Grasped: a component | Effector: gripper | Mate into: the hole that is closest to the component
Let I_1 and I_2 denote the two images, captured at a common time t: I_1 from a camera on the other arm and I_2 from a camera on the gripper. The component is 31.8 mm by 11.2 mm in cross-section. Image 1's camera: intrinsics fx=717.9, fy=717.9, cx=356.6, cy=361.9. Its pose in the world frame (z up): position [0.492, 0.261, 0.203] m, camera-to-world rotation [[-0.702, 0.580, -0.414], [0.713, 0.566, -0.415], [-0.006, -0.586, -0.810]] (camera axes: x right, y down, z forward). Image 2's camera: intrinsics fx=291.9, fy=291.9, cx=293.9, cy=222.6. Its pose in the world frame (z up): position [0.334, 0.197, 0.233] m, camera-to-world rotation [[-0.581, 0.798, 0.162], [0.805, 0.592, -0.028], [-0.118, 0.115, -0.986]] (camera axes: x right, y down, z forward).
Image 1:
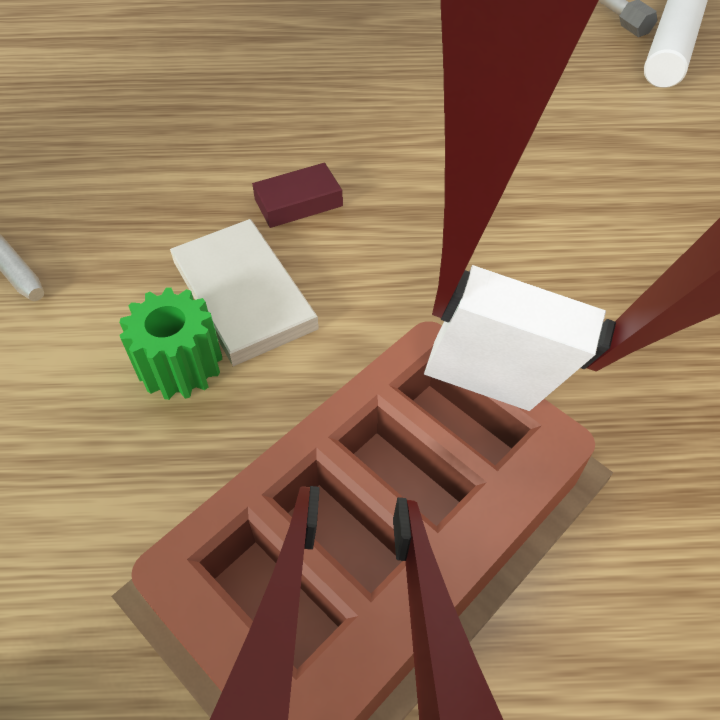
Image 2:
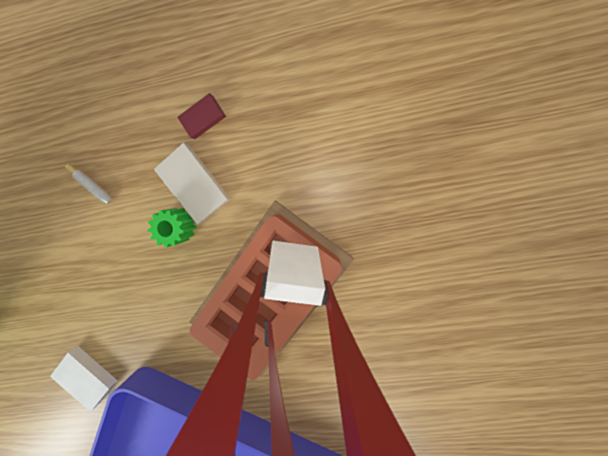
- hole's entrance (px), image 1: [463, 404]
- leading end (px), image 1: [481, 375]
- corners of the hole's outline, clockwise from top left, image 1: [397, 384], [434, 352], [532, 425], [496, 462]
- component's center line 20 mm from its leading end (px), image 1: [499, 352]
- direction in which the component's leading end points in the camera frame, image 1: [-0.07, 0.32, 0.95]
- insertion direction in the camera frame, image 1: [0.01, 0.59, 0.81]
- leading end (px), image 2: [294, 250]
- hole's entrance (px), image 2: [289, 257]
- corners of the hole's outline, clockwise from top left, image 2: [275, 233], [316, 263], [303, 281], [263, 250]
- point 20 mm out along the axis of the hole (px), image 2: [285, 264]
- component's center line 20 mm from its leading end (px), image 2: [294, 265]
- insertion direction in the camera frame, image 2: [0.12, -0.11, 0.99]
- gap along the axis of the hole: 7 mm
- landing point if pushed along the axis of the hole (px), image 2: [295, 248]
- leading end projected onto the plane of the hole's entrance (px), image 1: [478, 388]
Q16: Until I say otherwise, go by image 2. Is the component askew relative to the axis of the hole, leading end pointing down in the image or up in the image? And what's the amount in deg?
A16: 16.4° up
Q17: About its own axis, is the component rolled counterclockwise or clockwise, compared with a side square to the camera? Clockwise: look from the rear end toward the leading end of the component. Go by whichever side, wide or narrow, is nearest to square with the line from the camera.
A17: clockwise
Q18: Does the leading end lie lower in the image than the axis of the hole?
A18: no
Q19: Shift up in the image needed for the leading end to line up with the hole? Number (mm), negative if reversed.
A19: -6
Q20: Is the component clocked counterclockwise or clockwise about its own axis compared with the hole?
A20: counterclockwise
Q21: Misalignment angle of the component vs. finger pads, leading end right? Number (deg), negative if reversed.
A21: 0.0
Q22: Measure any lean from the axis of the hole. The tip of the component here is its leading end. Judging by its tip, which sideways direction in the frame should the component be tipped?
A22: Right
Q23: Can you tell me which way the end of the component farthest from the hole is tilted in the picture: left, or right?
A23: Right
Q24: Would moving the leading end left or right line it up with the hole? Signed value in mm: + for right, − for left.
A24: -4
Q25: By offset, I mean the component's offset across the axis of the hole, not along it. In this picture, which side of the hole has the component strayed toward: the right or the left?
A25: It has strayed toward the right.
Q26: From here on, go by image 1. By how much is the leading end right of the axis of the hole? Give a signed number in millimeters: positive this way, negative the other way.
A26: +3
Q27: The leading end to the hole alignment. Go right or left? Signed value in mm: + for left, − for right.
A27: +3
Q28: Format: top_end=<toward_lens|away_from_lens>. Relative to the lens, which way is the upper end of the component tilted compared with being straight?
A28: top_end=toward_lens
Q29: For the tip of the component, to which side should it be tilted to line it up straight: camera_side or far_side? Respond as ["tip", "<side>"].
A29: ["tip", "camera_side"]
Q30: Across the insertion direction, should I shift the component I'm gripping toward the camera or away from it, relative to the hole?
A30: I should shift it toward the camera.
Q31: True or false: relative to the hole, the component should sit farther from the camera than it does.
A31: False
